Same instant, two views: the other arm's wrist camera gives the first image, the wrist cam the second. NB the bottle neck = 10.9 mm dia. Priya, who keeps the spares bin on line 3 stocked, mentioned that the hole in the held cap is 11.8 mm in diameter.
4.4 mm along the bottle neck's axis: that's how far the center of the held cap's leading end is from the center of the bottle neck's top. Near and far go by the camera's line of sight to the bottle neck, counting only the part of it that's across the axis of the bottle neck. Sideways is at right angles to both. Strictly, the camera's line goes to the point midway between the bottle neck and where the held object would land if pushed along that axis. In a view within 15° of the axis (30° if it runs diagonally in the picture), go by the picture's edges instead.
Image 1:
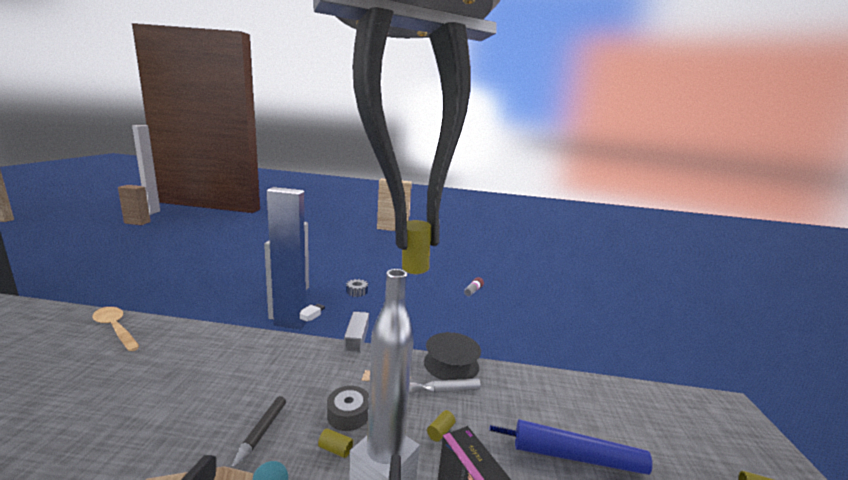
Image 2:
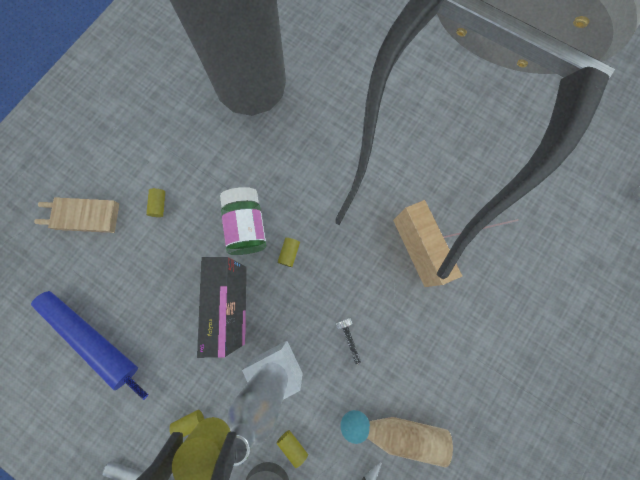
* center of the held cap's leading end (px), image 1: (415, 267)
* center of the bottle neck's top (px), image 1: (396, 273)
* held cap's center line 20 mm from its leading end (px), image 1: (416, 233)
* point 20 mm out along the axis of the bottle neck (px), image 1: (399, 238)
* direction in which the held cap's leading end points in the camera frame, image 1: [-0.02, 0.91, 0.41]
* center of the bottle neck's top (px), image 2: (235, 450)
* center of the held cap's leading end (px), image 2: (211, 438)
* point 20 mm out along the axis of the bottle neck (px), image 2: (222, 475)
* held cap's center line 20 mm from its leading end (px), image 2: (200, 458)
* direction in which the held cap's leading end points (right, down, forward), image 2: [-0.10, 0.24, 0.97]
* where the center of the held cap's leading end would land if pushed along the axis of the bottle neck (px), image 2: (214, 434)
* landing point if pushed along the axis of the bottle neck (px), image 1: (414, 275)
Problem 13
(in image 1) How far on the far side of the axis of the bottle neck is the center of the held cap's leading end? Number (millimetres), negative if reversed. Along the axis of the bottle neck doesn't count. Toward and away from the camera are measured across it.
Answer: -1
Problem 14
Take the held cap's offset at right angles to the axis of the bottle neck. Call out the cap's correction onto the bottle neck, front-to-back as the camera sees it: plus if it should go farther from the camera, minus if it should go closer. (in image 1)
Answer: +1 mm
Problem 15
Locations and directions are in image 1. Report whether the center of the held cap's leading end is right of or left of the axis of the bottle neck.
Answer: right
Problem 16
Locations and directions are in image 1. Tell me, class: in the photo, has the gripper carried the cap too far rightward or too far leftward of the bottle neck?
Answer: It has carried it too far rightward.
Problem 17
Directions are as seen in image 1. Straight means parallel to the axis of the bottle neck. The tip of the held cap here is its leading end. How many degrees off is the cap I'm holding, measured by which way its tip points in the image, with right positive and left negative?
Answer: 3.3°
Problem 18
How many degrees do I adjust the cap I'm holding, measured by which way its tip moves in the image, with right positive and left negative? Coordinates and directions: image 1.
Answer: -3.3°
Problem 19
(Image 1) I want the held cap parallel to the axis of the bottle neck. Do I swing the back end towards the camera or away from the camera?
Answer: away
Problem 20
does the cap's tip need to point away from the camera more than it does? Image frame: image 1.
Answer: no
